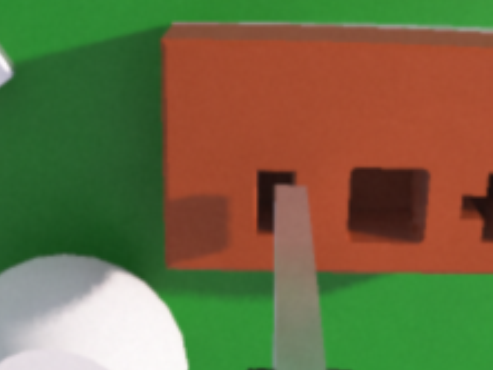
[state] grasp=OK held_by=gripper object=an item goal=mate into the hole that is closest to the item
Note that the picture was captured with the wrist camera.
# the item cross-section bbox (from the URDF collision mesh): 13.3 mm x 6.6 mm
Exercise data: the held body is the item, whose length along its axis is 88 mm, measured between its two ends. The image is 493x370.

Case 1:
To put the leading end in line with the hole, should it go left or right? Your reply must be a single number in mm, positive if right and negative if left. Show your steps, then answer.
Leading end at (289, 213), hole at (275, 204)
Gap along the axis ≈ 6.1 mm
Pushed straight in, it lands at (289, 203)
Its miss has a component of 14.2 px right
Scale that way ≈ 4.5 px/mm
Offset = 14.2 / 4.5 = 3.2 mm
Answer: -3.2
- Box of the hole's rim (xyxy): [255, 171, 295, 236]
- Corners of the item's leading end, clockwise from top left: (278, 187), (302, 188), (300, 239), (277, 238)
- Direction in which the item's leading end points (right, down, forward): [0.03, -0.33, 0.94]
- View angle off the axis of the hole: 20°
